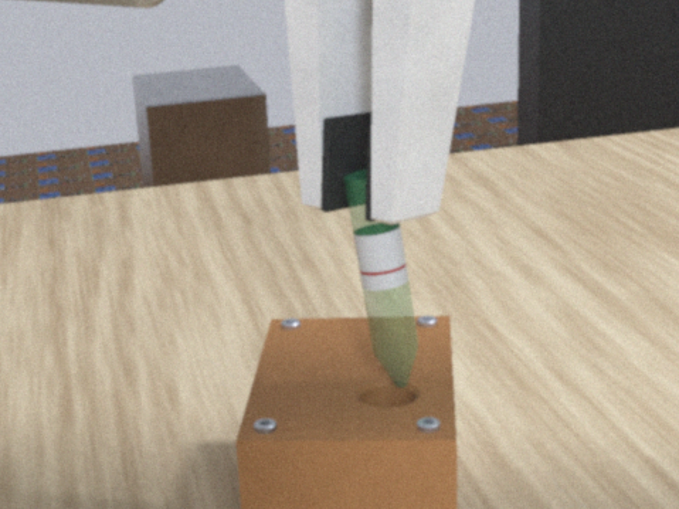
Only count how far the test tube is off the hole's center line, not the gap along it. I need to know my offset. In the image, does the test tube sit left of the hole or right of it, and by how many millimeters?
Right of it, 3 mm
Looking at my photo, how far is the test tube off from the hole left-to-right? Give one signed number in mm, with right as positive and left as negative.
+3 mm
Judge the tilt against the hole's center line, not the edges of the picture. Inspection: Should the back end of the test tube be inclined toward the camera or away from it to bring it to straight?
The back end should be inclined 3° toward the camera.
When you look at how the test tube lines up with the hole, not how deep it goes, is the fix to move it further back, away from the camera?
No
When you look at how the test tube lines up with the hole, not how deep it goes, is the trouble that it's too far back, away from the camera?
Yes
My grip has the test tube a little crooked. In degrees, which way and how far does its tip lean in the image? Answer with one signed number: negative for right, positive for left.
-7°
